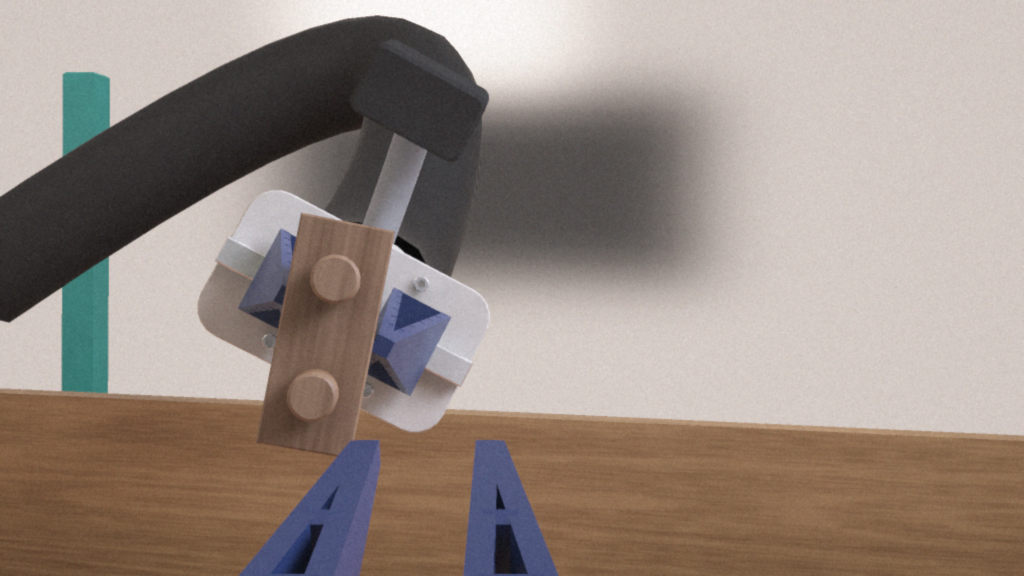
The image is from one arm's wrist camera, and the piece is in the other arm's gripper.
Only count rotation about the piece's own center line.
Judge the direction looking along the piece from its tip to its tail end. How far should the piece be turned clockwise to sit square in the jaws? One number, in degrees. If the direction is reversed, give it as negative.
17
